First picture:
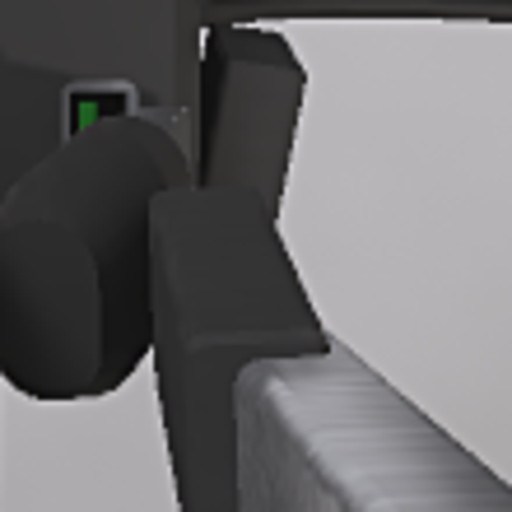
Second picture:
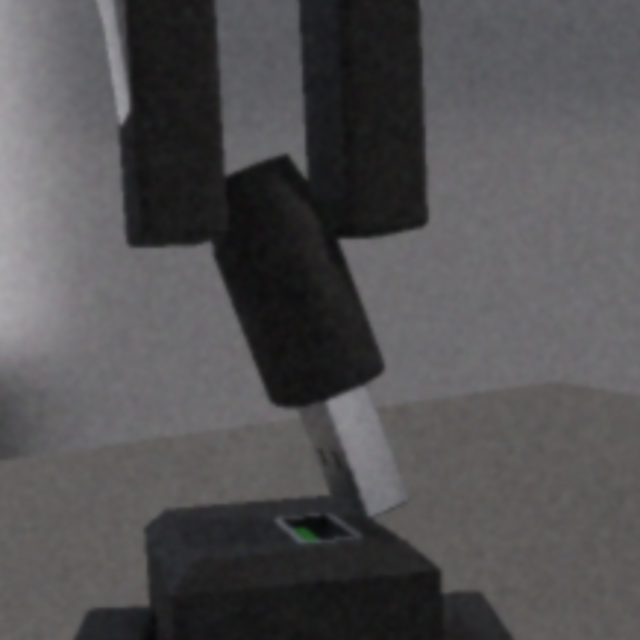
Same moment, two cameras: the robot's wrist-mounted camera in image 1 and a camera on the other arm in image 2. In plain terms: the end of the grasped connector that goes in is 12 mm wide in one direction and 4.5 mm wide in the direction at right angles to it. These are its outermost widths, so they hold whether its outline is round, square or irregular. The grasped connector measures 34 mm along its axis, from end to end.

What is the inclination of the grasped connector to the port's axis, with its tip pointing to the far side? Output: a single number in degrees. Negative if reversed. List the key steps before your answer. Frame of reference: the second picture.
If it were straight, the grasped connector would be seen about 80° from end-on
It's seen about 77° from end-on
Its rear end leans 80 - 77 = 3° to the near side, so its tip points to the far side
=> 3
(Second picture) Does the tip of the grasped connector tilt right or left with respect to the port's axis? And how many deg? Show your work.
Tip at (370, 503)
30 mm back along its center line: (260, 212)
If it were straight, that would be at (356, 191)
The difference has a component of 97.0 px left
At about 10.52 px/mm, that's 97.0 / 10.52 = 9.2 mm
Its rear end leans asin(9.2 / 30) = 18° that way, so its tip points right
=> Right, 18°
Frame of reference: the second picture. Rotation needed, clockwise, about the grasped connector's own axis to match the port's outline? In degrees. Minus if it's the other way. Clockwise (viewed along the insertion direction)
3
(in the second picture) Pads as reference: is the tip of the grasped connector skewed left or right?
Right
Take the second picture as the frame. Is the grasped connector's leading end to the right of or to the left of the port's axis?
Right
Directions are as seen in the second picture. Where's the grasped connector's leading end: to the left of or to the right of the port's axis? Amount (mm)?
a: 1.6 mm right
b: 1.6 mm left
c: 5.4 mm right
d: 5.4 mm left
c
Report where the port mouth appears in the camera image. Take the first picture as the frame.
(99, 161)
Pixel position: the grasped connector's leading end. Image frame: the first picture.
(165, 178)
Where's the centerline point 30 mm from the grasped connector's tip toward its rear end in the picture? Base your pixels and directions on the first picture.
(60, 292)
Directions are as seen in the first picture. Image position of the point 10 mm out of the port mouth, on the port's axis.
(105, 196)
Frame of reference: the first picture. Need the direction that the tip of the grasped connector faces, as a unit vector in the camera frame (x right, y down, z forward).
[0.31, -0.10, 0.94]
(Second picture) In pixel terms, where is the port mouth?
(316, 527)
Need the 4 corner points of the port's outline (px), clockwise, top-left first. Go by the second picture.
(280, 519), (325, 515), (356, 537), (305, 542)
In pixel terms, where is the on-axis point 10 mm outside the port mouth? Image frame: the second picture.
(311, 426)
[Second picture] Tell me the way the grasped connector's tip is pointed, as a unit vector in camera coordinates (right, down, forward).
[0.36, 0.92, 0.12]
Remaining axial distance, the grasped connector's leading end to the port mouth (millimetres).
2.1 mm
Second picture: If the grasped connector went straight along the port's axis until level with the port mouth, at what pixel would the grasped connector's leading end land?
(371, 524)
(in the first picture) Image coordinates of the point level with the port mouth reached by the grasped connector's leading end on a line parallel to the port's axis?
(163, 171)
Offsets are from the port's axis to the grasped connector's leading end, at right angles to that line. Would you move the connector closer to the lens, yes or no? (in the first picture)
Yes
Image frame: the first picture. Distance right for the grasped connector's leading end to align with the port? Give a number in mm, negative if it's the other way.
-5.1
